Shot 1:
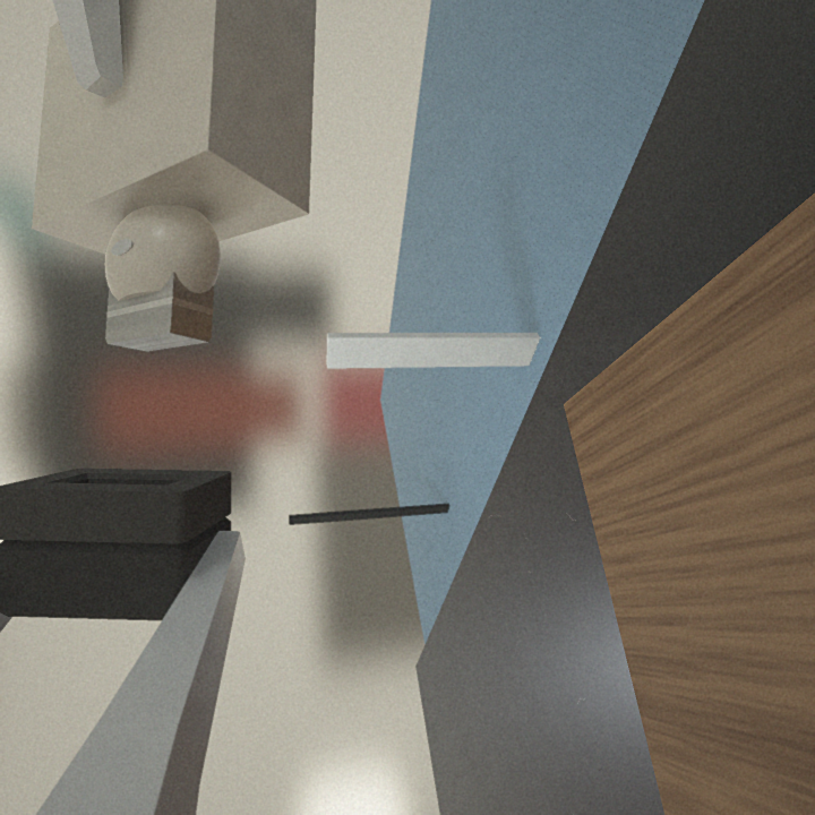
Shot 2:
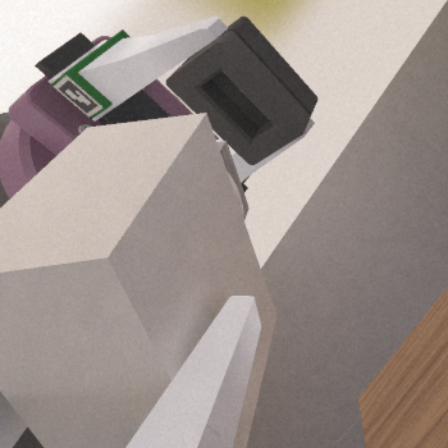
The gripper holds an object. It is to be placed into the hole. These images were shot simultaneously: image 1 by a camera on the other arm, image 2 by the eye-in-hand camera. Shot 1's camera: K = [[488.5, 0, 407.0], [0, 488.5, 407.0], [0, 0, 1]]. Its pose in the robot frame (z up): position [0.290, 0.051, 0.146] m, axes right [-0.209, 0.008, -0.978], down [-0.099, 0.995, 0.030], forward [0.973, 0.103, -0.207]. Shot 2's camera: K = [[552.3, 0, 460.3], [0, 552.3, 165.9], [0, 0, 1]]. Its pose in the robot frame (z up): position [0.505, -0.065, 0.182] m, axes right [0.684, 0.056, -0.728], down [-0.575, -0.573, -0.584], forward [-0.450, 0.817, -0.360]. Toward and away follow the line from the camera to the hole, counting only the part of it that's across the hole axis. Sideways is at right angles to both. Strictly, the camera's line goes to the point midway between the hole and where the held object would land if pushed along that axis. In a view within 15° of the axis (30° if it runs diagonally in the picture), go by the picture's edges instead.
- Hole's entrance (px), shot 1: (124, 478)
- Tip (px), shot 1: (157, 343)
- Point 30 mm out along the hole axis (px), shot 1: (124, 328)
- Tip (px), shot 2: (222, 176)
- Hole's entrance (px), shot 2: (236, 108)
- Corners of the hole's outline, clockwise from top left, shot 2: (198, 88), (220, 72), (273, 126), (251, 141)
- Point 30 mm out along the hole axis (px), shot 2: (198, 163)
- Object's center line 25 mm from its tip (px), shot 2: (193, 233)
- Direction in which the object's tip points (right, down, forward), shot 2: [-0.12, -0.49, 0.86]
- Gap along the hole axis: 27 mm
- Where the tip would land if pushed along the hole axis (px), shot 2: (252, 125)
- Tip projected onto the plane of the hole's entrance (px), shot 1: (157, 479)
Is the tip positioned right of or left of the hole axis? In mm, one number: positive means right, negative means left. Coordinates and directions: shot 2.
6
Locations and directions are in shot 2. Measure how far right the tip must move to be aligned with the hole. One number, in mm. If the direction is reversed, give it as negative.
-6
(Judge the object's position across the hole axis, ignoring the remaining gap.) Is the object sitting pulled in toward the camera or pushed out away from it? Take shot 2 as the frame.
Pushed out away from the camera, 3 mm.
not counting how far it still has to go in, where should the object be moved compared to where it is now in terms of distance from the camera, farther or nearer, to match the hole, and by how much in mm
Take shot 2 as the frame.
nearer, 3 mm
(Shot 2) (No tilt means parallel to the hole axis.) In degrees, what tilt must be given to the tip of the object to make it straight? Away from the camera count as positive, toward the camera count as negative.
-7°
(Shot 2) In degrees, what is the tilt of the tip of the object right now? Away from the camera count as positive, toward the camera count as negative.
+7°
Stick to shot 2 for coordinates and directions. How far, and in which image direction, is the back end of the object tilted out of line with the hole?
2° to the right
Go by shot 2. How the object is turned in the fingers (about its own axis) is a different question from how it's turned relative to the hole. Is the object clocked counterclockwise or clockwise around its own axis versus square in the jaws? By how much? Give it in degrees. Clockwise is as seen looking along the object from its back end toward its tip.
4 degrees counterclockwise
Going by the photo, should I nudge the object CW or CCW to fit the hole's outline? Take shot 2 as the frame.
Nudge it 28° CCW.
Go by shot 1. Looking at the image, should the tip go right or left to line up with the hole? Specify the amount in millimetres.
6 mm left
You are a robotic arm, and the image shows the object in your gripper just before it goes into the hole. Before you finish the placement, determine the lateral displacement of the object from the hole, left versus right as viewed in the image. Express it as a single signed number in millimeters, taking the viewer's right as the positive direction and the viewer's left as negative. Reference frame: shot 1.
+6 mm
